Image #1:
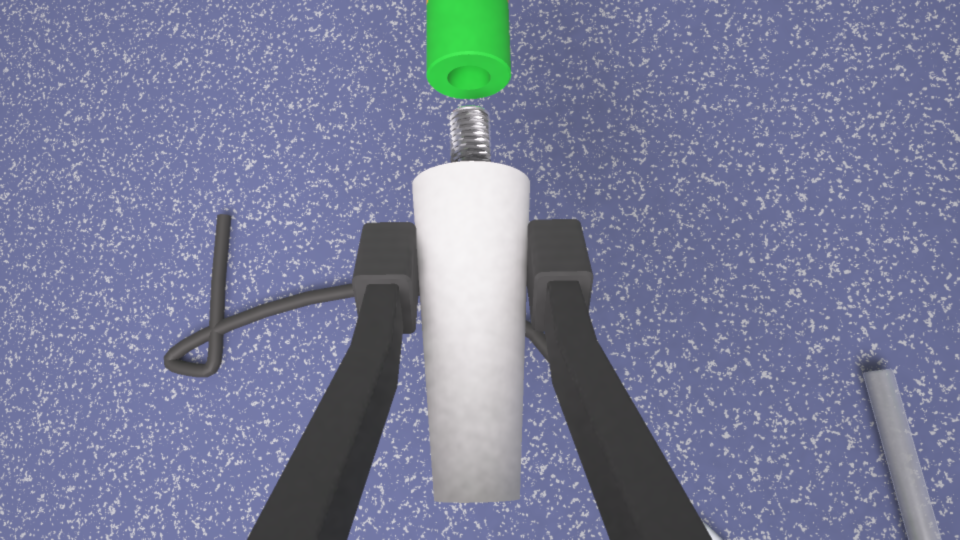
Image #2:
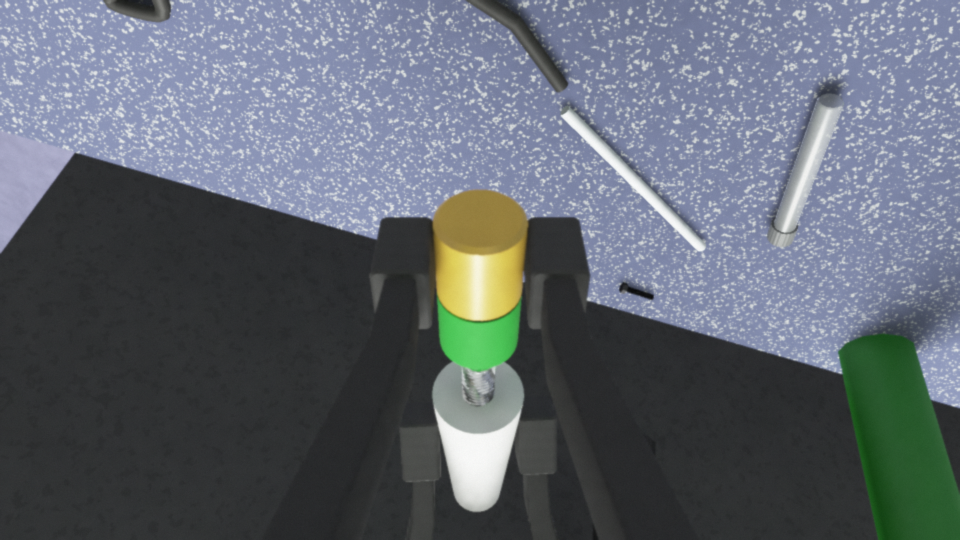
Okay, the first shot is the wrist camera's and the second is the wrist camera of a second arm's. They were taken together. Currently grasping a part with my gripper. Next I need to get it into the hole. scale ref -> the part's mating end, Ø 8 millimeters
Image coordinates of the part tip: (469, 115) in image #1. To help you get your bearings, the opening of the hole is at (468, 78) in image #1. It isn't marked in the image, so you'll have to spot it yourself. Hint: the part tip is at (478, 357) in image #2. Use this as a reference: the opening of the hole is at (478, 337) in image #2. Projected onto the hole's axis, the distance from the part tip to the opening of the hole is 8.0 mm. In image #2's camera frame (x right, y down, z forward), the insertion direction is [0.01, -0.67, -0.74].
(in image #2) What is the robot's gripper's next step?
It's lined up and straight, so guide it straight in.
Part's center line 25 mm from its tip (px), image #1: (472, 237)
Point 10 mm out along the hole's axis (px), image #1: (469, 123)
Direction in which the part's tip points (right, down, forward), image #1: [-0.02, -0.96, 0.27]
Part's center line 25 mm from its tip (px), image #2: (477, 413)
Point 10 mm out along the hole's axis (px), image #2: (478, 363)
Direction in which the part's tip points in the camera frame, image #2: [0.01, -0.67, -0.75]
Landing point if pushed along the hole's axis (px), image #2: (478, 336)
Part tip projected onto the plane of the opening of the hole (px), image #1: (469, 78)
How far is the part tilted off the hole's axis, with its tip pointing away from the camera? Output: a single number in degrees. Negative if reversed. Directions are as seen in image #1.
0
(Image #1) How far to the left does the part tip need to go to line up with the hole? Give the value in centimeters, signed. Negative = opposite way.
0.0
